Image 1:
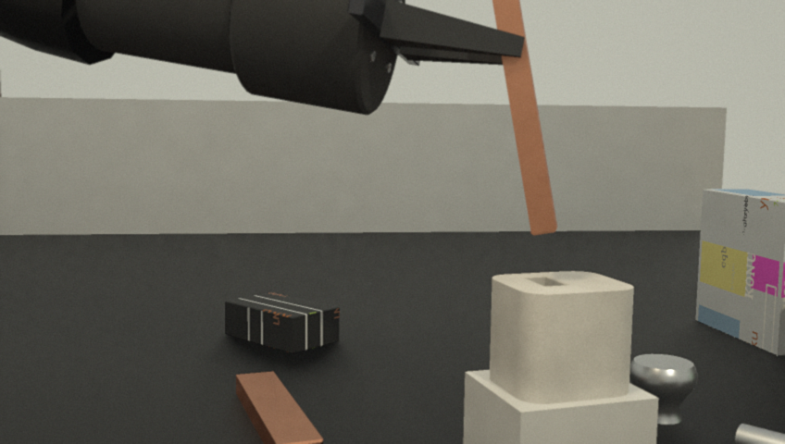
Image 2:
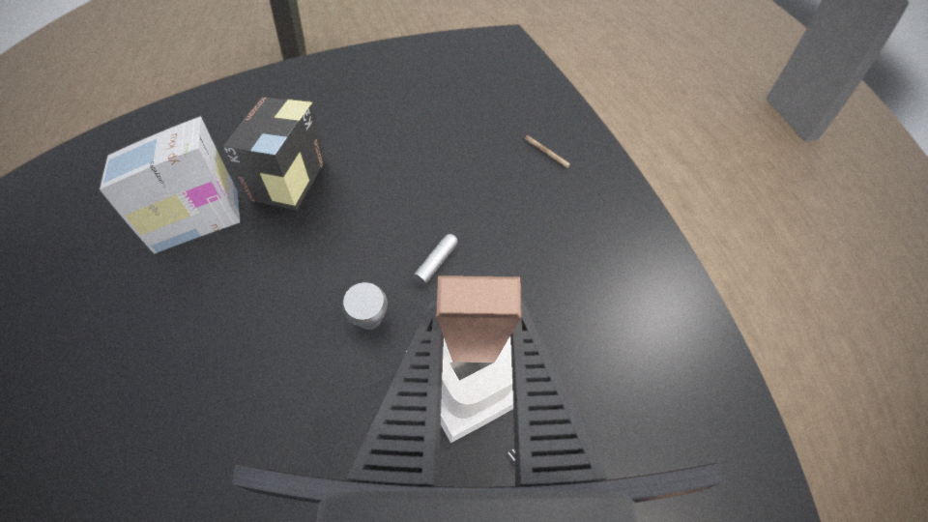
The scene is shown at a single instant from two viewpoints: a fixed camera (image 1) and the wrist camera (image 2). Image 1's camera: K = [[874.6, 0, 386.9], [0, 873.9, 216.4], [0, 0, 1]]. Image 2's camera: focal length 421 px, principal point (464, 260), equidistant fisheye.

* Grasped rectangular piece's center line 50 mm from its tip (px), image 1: (525, 116)
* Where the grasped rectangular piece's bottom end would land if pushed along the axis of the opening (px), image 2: (470, 364)
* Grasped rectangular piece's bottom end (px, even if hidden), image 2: (473, 351)
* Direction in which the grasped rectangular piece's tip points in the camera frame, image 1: [0.17, 0.99, 0.01]

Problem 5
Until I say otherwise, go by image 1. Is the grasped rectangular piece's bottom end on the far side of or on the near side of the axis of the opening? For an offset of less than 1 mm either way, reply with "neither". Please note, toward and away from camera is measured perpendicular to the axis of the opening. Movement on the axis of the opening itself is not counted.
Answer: neither
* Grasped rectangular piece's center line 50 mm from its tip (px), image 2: (475, 334)
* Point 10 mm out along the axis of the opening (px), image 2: (473, 357)

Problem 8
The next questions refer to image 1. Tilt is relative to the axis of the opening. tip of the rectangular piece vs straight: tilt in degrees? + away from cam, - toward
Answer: -4°

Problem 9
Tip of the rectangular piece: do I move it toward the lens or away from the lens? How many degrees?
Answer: Away from the lens, 4°
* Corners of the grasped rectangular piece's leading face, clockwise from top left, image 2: (455, 342), (492, 343), (492, 360), (454, 360)
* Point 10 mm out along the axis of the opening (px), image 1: (546, 257)

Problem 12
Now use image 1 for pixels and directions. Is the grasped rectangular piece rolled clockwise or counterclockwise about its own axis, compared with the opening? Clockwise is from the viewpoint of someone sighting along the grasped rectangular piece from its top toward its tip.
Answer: Clockwise

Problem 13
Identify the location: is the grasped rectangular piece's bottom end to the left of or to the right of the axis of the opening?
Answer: Left
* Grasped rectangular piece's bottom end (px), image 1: (545, 232)
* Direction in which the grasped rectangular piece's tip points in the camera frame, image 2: [0.01, 0.34, 0.94]
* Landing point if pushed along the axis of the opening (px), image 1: (543, 280)
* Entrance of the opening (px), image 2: (471, 362)
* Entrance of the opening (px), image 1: (545, 280)

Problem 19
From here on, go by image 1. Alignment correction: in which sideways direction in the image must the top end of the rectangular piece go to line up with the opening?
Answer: Right

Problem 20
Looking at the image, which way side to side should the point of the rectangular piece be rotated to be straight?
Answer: Left

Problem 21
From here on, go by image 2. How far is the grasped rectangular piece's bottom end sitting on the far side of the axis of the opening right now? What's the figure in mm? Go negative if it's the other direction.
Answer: -1

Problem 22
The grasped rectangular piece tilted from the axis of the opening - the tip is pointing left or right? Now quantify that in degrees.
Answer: Right, 1 deg
